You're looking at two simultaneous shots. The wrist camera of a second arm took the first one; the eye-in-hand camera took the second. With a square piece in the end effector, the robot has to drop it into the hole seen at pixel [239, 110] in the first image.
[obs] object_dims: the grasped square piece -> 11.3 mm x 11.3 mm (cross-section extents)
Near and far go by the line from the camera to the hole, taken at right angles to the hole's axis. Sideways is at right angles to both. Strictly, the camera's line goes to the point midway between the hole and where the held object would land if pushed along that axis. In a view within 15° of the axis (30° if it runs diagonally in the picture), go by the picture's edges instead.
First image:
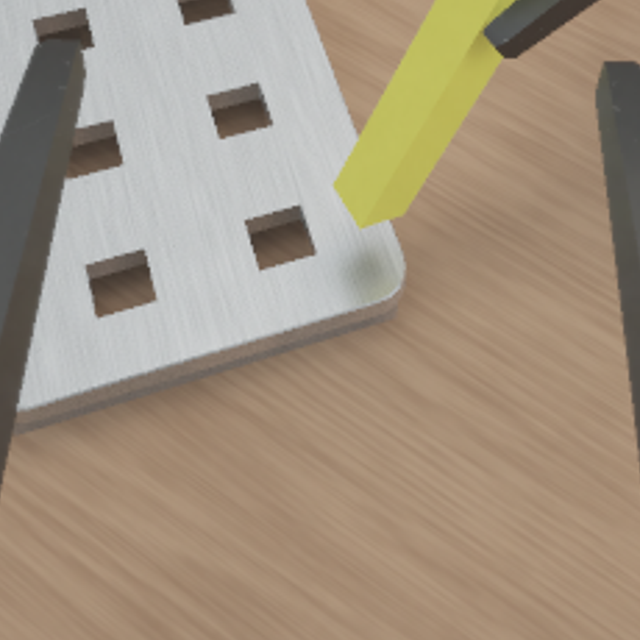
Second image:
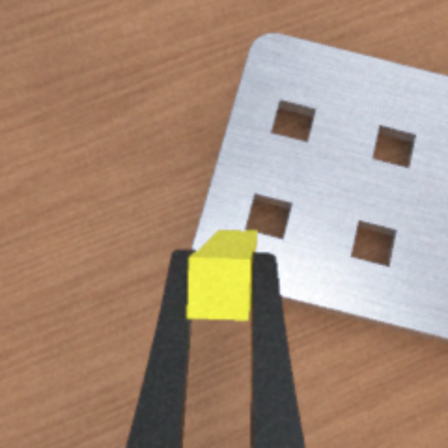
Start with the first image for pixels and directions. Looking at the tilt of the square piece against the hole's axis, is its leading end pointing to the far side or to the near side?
near side
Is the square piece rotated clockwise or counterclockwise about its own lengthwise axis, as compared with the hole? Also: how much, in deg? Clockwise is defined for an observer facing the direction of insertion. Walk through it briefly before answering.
Across its leading end, its midline runs from (354, 178) to (381, 222)
Matched to the hole, that would run from (359, 178) to (376, 223)
So it's rolled about 13° counterclockwise
Final answer: counterclockwise, 13 deg
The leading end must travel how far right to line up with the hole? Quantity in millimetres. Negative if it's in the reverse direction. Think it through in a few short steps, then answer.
Leading end at (367, 200), hole at (239, 110)
Gap along the axis ≈ 16.3 mm
Pushed straight in, it lands at (366, 239)
Its miss has a component of 120.9 px right
Scale that way ≈ 4.51 px/mm
Offset = 120.9 / 4.51 = 26.8 mm
Final answer: -26.8
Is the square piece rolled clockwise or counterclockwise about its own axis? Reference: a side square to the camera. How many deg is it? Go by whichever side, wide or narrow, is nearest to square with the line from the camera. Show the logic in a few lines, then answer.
Across its leading end, its midline runs from (354, 178) to (381, 222)
Square to the camera, that would run from (344, 186) to (391, 214)
So it's rolled about 34° clockwise
Final answer: clockwise, 34 deg
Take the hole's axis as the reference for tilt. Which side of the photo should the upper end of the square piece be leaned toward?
The left.
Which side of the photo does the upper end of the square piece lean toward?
The right.
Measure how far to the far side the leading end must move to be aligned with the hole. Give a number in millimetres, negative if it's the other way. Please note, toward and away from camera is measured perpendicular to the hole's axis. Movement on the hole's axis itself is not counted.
+35.0
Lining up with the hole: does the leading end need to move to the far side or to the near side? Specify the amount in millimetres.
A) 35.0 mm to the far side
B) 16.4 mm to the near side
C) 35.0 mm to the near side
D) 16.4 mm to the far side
A
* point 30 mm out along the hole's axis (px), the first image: (230, 30)
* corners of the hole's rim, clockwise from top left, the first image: (205, 95), (259, 82), (273, 125), (219, 139)
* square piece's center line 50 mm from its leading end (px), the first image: (464, 37)
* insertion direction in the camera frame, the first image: [-0.04, 0.63, 0.78]
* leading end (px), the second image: (237, 249)
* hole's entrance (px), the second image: (373, 243)
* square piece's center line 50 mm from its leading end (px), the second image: (227, 271)
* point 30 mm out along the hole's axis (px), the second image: (396, 214)
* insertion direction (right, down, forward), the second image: [-0.06, 0.29, 0.96]
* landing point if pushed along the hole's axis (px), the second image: (236, 262)
